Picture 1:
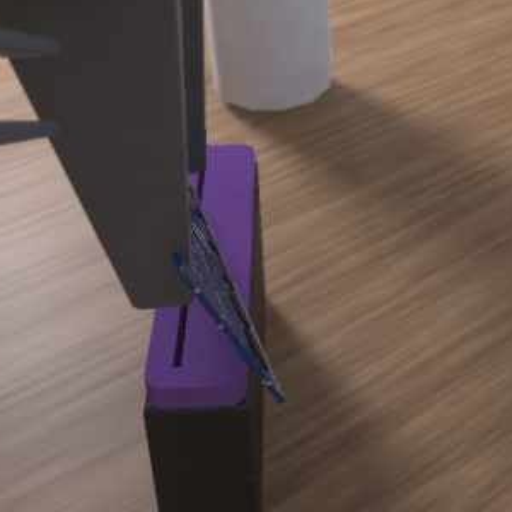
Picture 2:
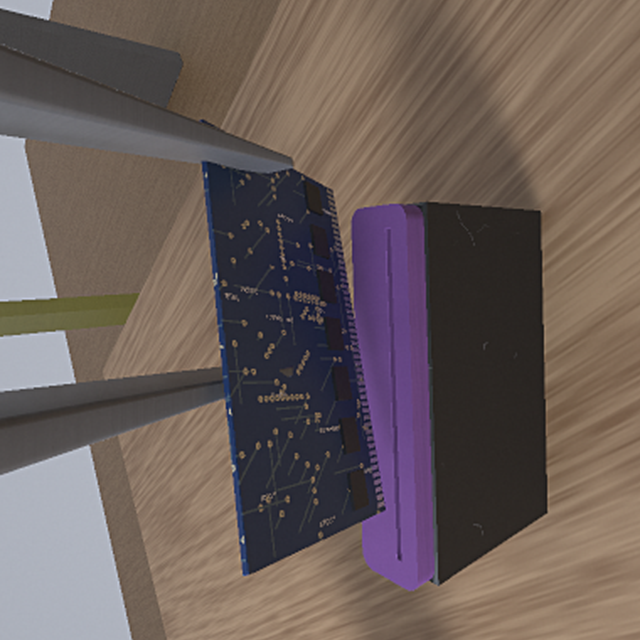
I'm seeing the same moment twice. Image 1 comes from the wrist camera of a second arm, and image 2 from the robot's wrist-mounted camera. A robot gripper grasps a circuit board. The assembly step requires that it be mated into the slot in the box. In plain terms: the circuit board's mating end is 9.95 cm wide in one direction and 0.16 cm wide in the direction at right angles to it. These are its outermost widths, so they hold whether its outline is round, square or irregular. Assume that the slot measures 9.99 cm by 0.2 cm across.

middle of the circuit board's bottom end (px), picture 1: (225, 267)
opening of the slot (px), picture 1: (192, 246)
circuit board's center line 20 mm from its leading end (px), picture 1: (194, 225)
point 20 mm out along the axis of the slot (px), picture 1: (186, 191)
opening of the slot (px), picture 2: (393, 396)
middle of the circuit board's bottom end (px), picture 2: (355, 338)
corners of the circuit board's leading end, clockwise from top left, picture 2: (330, 199), (334, 197), (384, 500), (379, 501)
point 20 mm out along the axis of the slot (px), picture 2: (338, 411)
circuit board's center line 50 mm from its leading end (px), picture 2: (236, 325)
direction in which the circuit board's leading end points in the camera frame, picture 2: [0.38, 0.16, 0.91]
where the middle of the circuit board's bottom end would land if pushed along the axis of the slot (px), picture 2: (367, 336)
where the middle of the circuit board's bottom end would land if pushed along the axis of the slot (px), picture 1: (226, 281)
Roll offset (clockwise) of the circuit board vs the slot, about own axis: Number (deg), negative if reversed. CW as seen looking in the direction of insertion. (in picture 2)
-18
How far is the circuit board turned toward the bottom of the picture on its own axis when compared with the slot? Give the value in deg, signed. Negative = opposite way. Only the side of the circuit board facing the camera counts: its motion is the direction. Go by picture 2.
-18
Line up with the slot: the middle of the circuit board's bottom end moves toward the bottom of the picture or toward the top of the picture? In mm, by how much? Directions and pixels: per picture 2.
down, 19.2 mm
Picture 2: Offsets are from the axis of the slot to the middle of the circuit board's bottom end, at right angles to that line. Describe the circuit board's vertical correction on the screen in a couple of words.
Move it down
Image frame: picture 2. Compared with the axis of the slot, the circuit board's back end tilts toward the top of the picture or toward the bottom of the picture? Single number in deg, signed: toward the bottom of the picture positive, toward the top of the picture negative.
-7
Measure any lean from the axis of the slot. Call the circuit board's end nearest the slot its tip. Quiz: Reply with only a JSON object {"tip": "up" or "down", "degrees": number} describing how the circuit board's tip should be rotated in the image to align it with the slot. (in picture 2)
{"tip": "up", "degrees": 7}
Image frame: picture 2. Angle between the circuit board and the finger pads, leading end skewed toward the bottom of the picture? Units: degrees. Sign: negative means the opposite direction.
9
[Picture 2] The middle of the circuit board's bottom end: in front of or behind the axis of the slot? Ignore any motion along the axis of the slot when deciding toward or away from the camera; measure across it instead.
behind
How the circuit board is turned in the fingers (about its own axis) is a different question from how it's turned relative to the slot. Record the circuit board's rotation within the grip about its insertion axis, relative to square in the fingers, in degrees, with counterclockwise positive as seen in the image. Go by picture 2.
+16°
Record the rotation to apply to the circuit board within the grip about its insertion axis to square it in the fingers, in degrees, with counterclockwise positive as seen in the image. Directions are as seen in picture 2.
-16°
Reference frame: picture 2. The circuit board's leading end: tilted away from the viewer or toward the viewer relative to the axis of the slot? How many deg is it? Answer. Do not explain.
away, 23°
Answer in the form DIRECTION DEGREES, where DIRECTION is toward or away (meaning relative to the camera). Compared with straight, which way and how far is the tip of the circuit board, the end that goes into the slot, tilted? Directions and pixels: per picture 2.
away 23
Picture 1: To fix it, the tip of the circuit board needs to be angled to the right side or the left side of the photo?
It needs to be angled to the left side.
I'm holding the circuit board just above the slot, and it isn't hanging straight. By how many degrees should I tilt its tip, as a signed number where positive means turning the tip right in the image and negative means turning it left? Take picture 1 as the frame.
-21°
